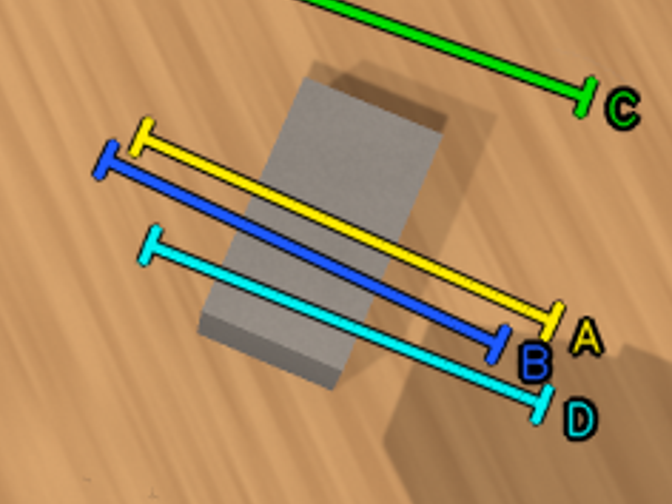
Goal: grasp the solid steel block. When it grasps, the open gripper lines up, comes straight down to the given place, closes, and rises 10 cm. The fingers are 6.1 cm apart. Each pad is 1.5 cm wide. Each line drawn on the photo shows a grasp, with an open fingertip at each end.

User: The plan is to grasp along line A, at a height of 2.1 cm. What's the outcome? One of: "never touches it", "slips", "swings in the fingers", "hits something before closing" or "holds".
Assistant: never touches it
